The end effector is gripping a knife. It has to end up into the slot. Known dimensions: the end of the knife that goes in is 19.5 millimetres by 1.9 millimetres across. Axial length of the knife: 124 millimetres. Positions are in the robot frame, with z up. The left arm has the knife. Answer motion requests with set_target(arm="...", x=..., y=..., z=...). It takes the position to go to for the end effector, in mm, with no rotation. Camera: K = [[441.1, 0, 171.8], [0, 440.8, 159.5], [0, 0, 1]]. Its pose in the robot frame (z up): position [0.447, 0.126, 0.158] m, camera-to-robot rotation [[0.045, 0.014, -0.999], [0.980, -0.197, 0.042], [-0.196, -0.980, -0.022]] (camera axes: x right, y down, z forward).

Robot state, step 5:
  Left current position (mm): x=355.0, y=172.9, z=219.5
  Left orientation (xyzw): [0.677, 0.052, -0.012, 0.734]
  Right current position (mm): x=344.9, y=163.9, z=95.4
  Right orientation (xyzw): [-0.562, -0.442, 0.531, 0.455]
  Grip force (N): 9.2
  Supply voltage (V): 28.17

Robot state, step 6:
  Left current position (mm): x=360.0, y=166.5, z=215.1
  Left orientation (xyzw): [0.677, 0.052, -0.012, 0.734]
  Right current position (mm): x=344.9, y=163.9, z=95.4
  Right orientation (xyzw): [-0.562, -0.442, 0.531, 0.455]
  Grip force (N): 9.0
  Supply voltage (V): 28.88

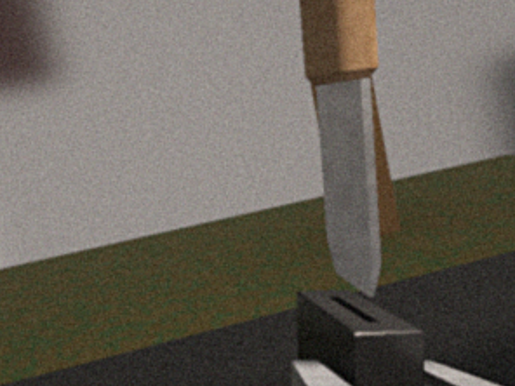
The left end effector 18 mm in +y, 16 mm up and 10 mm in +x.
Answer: set_target(arm="left", x=370.0, y=184.5, z=231.1)
